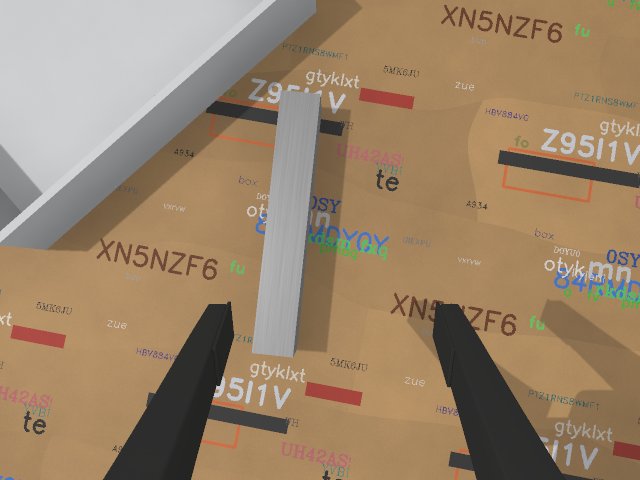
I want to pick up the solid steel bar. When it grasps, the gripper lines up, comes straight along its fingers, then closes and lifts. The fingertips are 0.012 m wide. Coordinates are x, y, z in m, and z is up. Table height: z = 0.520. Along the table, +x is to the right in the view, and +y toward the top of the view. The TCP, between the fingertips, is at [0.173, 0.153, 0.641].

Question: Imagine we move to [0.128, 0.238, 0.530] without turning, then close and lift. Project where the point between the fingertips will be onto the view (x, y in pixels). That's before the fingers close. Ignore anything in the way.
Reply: [245, 138]

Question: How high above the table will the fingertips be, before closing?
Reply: 0.010 m

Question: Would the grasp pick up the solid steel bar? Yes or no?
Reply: No
